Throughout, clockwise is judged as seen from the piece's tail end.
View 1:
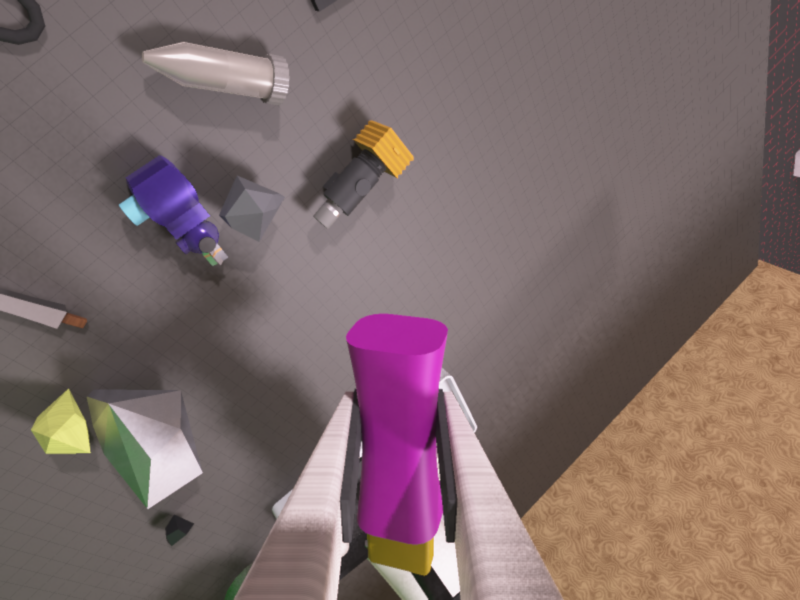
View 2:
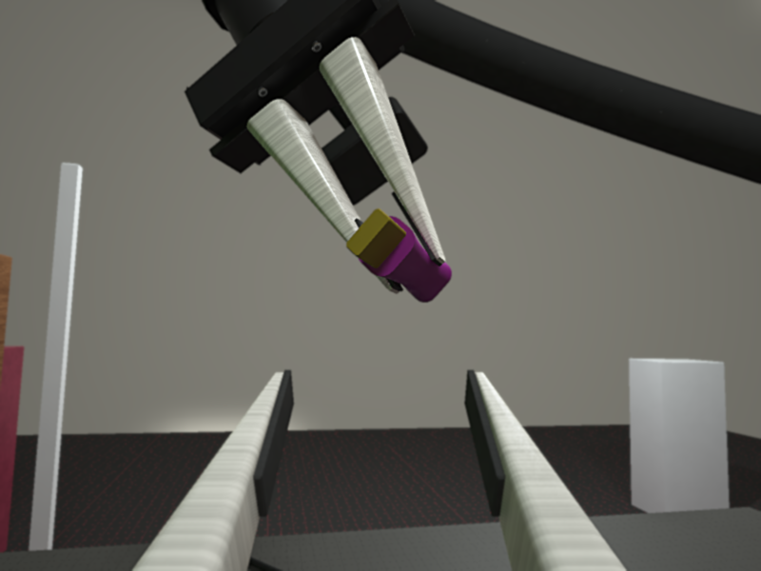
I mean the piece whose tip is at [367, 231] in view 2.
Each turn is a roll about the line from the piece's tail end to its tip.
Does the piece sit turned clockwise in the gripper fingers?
yes
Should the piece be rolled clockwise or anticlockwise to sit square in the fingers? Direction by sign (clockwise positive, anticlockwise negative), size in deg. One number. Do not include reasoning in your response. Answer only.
-16
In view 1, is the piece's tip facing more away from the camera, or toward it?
away
